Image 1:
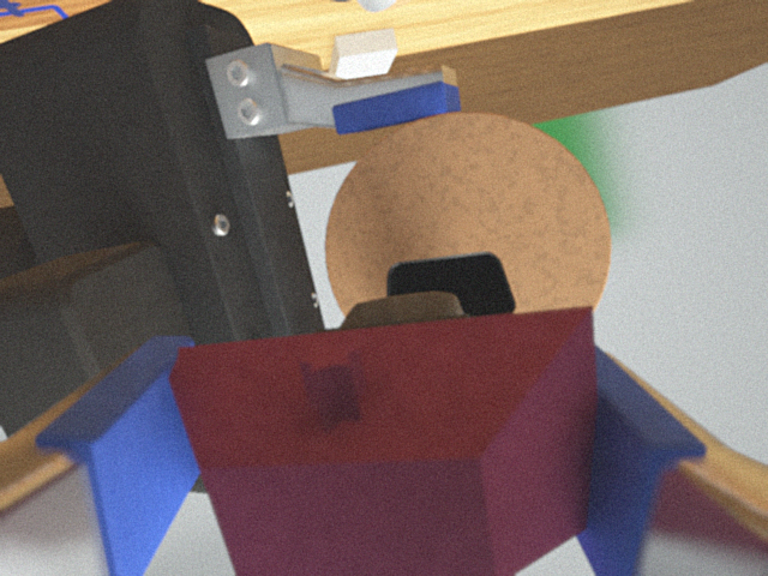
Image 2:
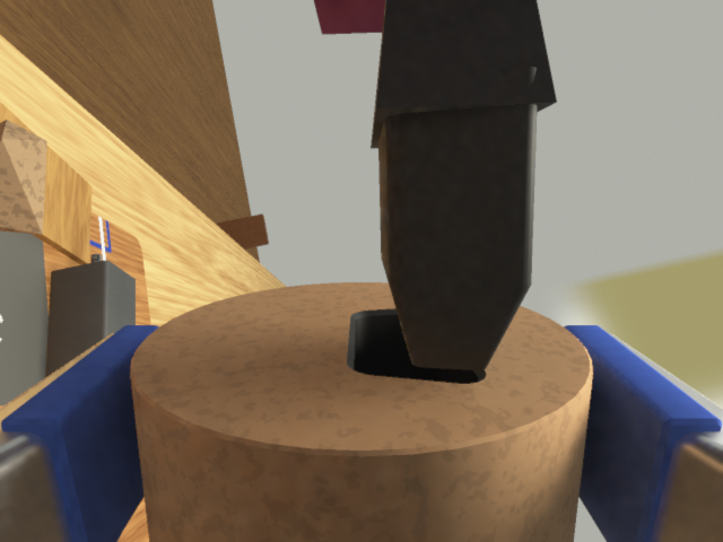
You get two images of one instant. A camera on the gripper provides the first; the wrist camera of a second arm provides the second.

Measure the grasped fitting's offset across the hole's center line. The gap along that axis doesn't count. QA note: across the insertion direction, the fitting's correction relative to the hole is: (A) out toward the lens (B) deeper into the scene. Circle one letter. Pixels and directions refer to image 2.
B

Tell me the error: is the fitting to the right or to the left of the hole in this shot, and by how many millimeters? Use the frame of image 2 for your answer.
To the right, 4.5 millimeters

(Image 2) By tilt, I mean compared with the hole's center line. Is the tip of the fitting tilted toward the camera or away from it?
toward

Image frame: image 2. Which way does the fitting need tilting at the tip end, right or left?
Left

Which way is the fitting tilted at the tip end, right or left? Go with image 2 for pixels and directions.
Right
